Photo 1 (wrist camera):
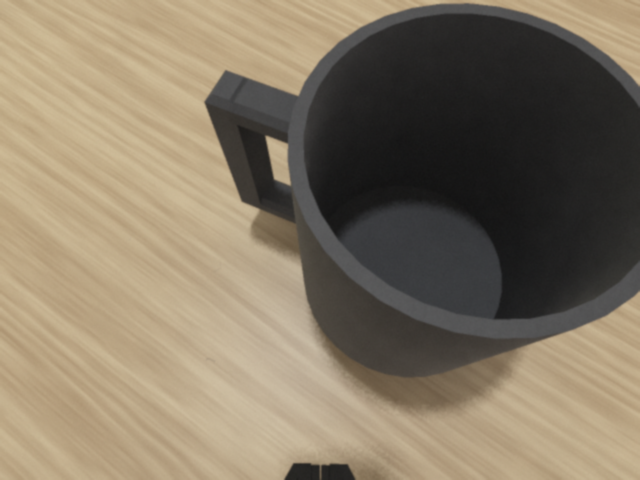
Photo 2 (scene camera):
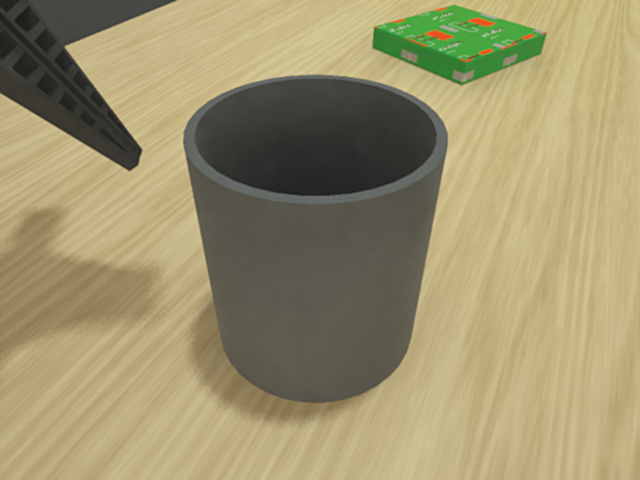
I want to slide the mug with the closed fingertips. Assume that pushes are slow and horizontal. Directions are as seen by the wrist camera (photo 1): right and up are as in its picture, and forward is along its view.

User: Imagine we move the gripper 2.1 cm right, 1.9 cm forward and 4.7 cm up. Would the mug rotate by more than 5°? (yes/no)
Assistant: no

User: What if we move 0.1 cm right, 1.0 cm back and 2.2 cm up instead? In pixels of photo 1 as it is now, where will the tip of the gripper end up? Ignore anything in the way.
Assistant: [324, 391]

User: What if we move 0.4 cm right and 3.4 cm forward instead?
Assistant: [334, 412]

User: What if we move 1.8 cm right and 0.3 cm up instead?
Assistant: [400, 458]

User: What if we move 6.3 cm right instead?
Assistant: [601, 472]

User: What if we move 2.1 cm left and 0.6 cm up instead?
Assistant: [223, 446]
